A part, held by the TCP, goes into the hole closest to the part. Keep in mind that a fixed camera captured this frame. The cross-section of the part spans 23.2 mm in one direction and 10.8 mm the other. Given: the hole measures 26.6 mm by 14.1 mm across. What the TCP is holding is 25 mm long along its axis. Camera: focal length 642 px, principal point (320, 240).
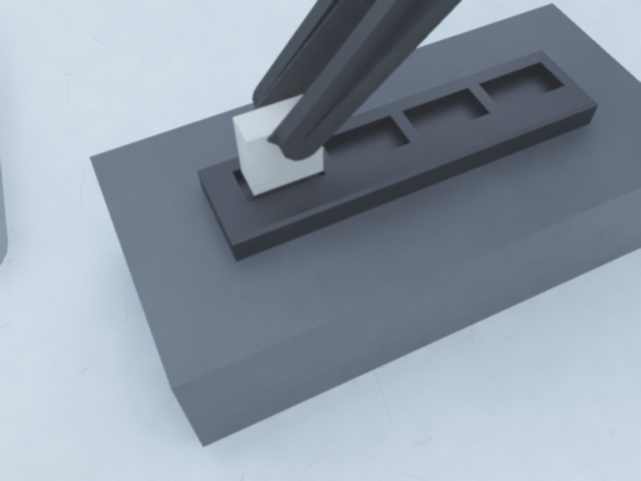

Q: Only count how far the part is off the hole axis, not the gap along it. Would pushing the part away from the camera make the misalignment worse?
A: No
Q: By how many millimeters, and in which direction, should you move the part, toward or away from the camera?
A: 0.9 mm away from the camera
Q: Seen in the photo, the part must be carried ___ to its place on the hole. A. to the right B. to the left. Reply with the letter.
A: B
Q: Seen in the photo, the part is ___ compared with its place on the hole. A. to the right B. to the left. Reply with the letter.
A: A
